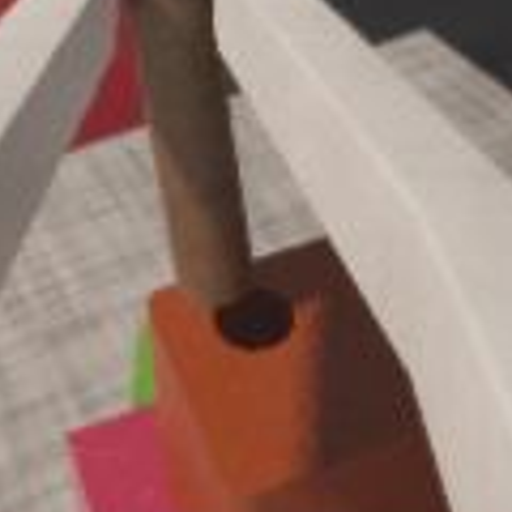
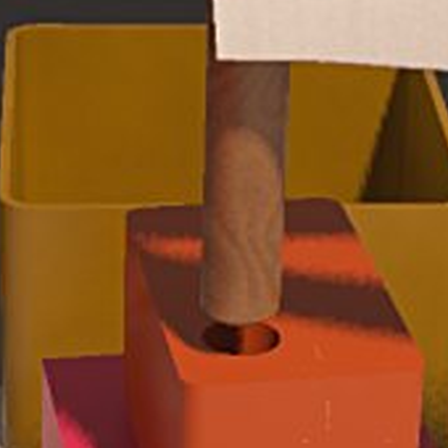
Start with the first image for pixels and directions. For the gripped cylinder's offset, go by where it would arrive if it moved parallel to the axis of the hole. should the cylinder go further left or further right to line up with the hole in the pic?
further right
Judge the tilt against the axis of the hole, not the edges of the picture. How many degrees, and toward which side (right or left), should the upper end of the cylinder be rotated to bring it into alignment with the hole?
4° to the right
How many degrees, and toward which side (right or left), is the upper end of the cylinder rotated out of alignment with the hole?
4° to the left
